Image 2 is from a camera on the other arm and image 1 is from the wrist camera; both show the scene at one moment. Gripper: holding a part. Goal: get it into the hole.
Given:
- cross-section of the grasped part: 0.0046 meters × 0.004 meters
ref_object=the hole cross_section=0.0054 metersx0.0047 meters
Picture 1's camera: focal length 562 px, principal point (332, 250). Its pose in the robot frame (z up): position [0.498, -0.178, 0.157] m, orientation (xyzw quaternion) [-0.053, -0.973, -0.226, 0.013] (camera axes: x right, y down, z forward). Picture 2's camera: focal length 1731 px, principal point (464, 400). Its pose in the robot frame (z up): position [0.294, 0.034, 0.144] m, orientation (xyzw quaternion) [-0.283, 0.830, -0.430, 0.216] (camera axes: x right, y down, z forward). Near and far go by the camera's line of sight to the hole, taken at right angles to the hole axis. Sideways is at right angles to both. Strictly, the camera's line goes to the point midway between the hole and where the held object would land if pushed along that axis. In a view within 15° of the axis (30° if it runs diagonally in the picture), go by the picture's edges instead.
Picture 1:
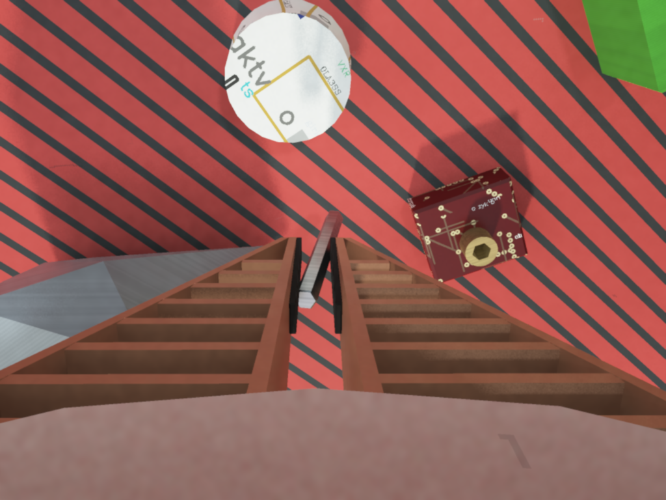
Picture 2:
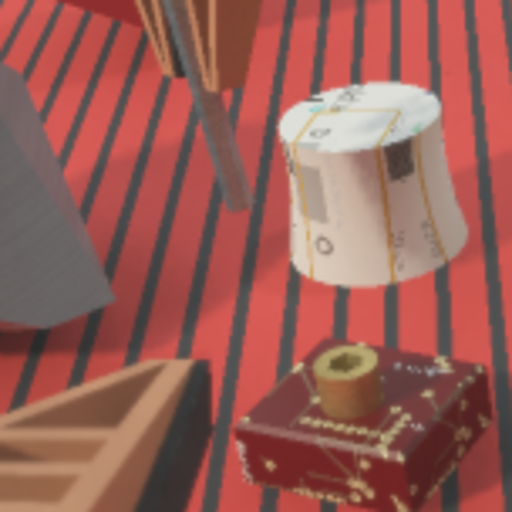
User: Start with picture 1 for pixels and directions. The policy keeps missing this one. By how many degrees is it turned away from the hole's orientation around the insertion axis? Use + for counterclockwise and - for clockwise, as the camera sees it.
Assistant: -21°
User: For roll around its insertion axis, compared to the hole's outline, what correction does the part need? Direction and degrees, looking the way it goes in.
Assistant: Counterclockwise 21°
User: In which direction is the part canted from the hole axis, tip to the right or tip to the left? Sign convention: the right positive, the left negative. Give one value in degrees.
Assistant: +10
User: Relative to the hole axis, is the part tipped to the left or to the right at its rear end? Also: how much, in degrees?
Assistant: 10° left
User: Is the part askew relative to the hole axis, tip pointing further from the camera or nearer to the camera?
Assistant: Further
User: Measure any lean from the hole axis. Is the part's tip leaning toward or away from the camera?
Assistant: It's leaning away from the camera.
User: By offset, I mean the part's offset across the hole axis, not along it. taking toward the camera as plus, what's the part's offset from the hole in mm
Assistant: +30 mm
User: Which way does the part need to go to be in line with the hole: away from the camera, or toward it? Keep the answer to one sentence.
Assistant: It needs to go away from the camera.
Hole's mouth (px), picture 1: (481, 251)
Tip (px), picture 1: (334, 217)
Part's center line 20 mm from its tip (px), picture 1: (322, 251)
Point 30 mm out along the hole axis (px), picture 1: (518, 308)
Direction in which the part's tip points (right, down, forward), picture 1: [0.14, -0.43, 0.89]
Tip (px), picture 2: (241, 208)
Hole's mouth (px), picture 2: (345, 362)
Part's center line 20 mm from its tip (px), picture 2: (205, 88)
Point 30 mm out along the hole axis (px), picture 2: (311, 171)
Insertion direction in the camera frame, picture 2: [0.11, 0.84, 0.54]
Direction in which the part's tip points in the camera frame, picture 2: [0.23, 0.89, 0.40]
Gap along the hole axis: 7 mm
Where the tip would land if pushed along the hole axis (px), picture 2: (248, 244)
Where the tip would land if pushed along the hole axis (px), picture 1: (333, 208)
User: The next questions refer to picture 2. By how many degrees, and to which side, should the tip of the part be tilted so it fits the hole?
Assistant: 5° to the left
